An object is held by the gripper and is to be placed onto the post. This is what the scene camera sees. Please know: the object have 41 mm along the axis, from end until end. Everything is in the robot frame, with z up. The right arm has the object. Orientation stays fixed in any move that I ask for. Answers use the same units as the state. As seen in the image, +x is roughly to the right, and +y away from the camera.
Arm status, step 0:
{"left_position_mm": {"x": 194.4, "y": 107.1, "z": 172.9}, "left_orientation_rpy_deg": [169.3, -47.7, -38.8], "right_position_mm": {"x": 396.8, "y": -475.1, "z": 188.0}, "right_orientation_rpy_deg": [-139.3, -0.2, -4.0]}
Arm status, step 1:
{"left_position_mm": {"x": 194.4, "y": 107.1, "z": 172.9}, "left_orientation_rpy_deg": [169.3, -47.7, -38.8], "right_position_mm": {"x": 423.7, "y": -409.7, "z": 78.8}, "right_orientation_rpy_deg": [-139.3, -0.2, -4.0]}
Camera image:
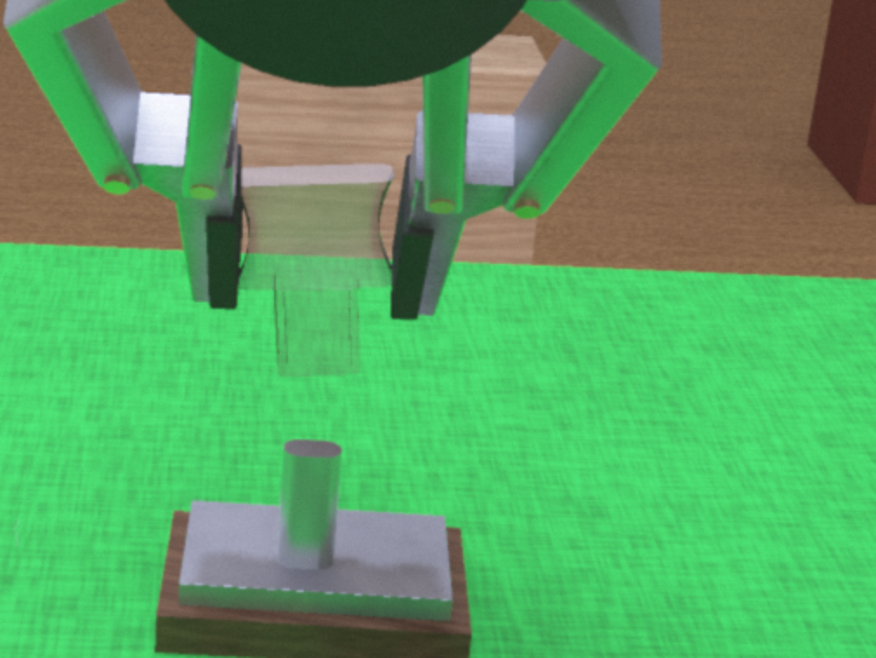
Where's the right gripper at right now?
{"x": 423.7, "y": -409.7, "z": 78.8}
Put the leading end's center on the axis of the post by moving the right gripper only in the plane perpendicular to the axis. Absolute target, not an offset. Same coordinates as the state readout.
{"x": 423.5, "y": -410.9, "z": 78.8}
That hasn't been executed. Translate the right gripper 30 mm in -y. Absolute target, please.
{"x": 423.7, "y": -439.7, "z": 78.8}
